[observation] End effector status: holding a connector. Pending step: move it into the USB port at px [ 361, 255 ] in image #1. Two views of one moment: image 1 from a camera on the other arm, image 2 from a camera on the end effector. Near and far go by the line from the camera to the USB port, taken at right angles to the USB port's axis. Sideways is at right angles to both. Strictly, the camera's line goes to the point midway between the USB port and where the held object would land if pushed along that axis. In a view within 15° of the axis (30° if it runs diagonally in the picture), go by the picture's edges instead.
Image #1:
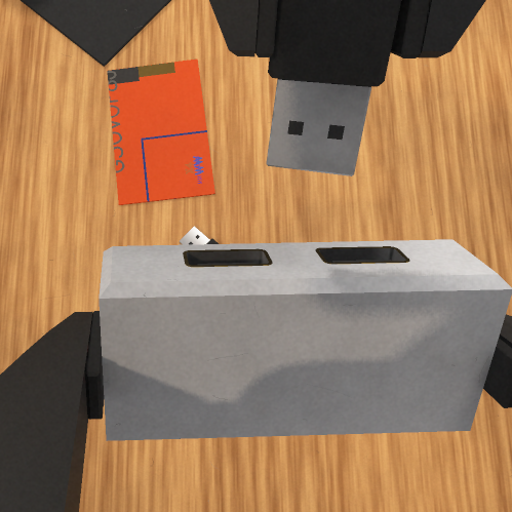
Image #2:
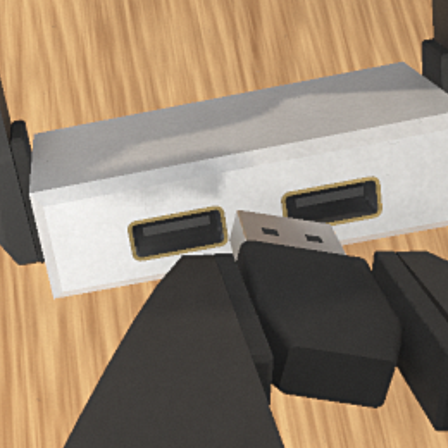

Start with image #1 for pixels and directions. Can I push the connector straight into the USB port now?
No. Swing the connector's back end 2.7° to the left, pivoting on its tip. Twist it 20.3° anticlockwise, as seen from its back end. Move the connector 9 mm to the right and 9 mm away from the viewer. Then push it straight in.

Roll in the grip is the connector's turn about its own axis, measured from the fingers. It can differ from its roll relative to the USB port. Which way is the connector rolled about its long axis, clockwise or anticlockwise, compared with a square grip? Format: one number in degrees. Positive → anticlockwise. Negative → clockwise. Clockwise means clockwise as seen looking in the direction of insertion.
-9.6
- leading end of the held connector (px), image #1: (309, 167)
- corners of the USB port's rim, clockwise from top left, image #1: (317, 249), (393, 247), (407, 261), (327, 262)
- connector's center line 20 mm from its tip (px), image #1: (335, 13)
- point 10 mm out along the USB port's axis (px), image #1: (371, 196)
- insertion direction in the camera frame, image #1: [0.01, 0.90, 0.44]
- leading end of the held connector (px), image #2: (279, 232)
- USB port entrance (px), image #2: (177, 233)
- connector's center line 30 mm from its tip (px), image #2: (330, 361)
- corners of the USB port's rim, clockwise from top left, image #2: (130, 225), (219, 208), (224, 242), (137, 258)
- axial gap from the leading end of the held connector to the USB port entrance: 16 mm
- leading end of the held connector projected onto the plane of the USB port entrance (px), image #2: (255, 185)
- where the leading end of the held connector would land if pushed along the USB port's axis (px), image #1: (297, 270)

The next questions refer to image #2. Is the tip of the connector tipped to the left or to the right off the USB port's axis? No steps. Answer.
right
